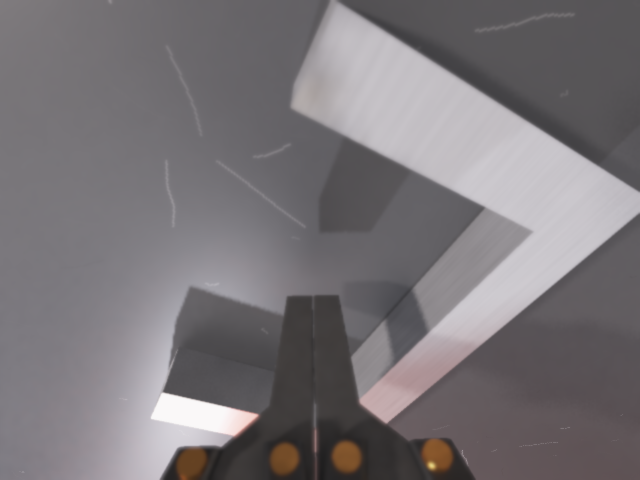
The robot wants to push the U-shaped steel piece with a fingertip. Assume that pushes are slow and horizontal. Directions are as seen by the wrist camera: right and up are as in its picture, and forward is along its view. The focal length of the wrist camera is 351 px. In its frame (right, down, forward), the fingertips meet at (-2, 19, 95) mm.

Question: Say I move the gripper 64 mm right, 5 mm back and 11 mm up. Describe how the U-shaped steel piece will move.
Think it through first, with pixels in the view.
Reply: The push goes from (313, 309) to (561, 272).
In the view, it goes mostly right.
The center of mass is at (373, 322). Projected to the push's height, it's at (375, 333).
The push's line passes above the center of mass.
Pushing right, above the center of mass, turns it clockwise.
Answer: It slides, and turns clockwise by about 15° (seen from above).
